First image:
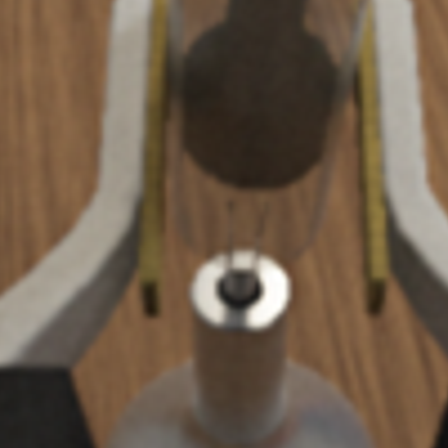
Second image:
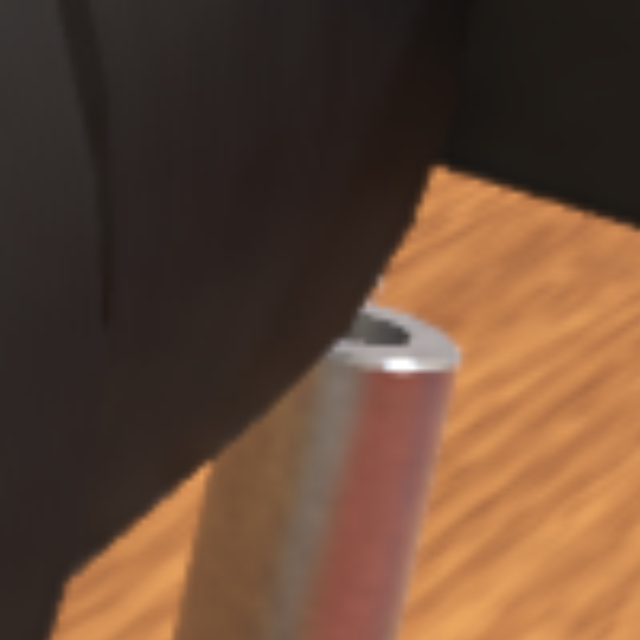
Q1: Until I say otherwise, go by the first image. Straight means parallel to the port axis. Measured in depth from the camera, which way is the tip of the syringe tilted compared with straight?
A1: Away from the camera
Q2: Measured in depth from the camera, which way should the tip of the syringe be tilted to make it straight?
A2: Toward the camera
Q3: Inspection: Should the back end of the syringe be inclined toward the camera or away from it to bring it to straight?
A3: The back end should be inclined 18° away from the camera.
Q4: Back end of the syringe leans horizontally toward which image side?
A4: Right
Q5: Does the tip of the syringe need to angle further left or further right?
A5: Further right
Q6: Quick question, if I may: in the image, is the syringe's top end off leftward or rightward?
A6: It is off 2° rightward.
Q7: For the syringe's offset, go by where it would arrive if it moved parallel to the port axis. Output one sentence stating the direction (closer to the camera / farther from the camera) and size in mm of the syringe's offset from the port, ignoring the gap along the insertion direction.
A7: The syringe is 1.1 mm closer to the camera.
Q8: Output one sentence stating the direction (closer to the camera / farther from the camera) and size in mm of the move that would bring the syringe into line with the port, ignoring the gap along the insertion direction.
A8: Move it 1.1 mm farther from the camera.
